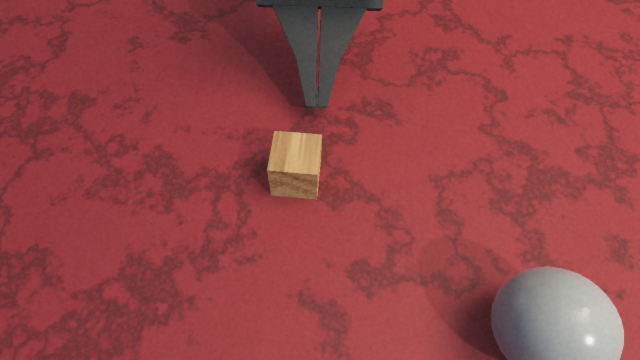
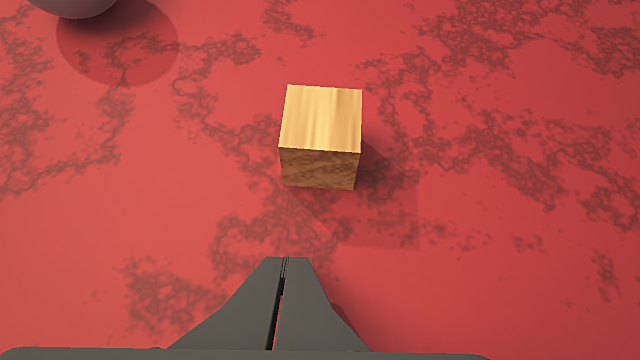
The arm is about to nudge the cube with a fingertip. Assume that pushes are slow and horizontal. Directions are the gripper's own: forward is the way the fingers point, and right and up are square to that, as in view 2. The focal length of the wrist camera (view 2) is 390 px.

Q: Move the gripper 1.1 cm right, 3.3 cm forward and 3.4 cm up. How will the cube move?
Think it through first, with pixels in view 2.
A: The push goes from [286, 264] to [319, 155].
In view 2, it goes mostly up.
The center of mass is at [321, 139].
The push's line passes through the center of mass.
Pushing up, through the center of mass, slides it with almost no turn.
Answer: It slides along with almost no turn.
